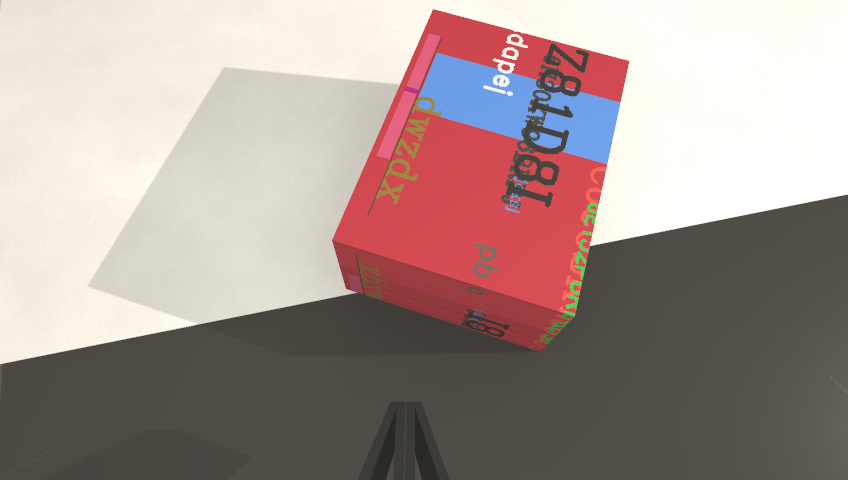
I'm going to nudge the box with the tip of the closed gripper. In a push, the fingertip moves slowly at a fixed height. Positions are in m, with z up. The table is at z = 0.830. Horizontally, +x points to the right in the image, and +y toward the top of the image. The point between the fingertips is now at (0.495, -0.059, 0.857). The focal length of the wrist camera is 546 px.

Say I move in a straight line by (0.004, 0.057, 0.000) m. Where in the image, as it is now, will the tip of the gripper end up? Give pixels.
(422, 211)

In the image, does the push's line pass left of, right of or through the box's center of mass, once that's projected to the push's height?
Left of it

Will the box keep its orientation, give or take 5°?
No.
